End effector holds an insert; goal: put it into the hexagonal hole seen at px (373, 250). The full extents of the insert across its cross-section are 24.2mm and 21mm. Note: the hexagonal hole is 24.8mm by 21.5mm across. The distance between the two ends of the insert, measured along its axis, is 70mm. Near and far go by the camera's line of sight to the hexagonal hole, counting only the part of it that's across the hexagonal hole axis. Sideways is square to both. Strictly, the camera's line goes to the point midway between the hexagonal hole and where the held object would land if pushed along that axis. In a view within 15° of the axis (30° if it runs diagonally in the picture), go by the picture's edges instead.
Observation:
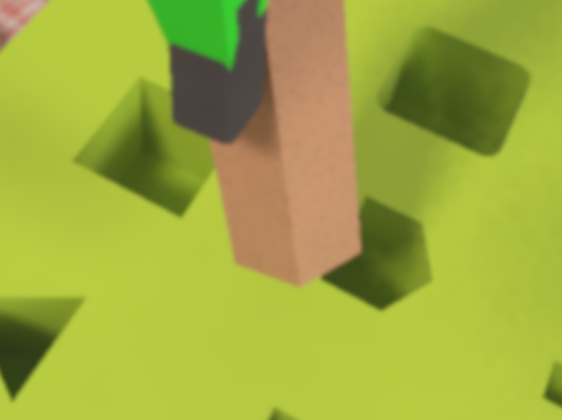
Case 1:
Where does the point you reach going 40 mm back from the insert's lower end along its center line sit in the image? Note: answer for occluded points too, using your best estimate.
[271, 52]
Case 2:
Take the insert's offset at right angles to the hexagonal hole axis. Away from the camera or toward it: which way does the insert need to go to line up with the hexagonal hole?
away
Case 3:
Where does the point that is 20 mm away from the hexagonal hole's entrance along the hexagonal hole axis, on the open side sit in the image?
[394, 198]
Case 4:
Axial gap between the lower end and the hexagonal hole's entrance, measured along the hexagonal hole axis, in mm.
17.9 mm
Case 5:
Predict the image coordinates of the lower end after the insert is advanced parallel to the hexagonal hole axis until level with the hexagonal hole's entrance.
[283, 280]
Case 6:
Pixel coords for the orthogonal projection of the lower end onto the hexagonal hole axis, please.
[392, 204]
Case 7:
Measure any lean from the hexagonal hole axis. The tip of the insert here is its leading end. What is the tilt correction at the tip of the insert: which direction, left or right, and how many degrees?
Left, 15°
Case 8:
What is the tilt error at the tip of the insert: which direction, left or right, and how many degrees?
Right, 15°
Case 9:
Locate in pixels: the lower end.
[295, 235]
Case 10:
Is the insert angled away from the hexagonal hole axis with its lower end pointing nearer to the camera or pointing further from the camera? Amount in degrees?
nearer, 8°
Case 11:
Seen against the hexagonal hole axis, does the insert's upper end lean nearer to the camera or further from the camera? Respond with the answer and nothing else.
further
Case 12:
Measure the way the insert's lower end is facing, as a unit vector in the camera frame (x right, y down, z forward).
[0.13, 0.77, 0.62]
